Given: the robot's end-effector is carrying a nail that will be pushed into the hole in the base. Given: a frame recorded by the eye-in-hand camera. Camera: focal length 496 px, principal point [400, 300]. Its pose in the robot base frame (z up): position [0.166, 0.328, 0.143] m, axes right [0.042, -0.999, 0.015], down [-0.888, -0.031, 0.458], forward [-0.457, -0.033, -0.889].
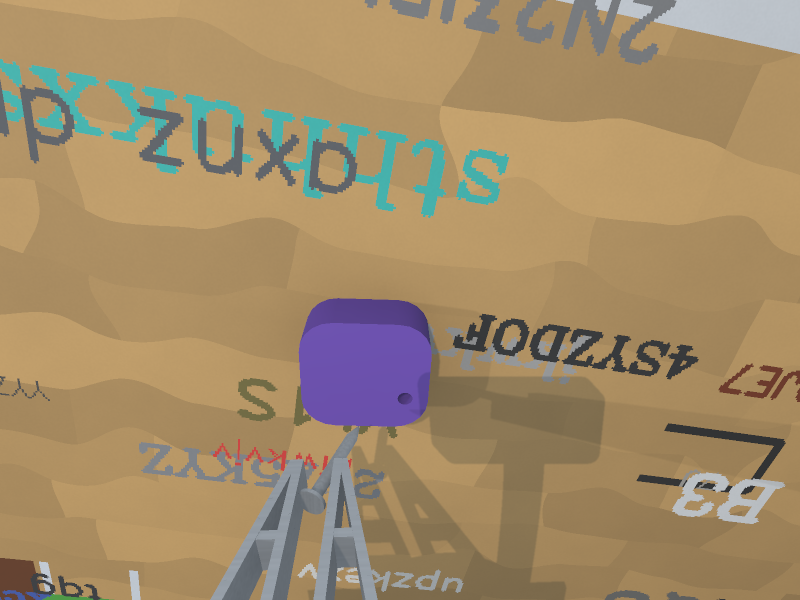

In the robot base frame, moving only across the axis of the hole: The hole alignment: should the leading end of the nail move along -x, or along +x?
+x

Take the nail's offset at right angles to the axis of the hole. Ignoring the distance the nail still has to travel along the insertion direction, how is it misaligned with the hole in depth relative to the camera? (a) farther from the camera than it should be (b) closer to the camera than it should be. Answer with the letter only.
a

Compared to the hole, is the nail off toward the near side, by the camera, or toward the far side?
Toward the far side, 1.7 mm.

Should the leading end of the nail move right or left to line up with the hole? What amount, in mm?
Right, 14.1 mm

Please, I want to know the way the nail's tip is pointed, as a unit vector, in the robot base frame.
[0.01, -0.35, -0.94]

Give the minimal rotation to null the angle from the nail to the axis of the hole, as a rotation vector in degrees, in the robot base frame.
[21, 1, 0]

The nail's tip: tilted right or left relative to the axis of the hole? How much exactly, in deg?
Right, 21°

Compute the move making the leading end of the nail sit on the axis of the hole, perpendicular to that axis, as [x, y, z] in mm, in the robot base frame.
[1.8, -14.1, 0.0]
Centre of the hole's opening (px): [405, 398]
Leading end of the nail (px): [358, 426]
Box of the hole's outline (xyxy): [397, 392, 412, 404]
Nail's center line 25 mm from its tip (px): [319, 488]
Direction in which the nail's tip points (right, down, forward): [0.34, -0.43, 0.84]
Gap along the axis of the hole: 11.4 mm
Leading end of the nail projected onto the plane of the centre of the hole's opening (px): [361, 402]
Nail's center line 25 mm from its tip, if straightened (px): [353, 493]
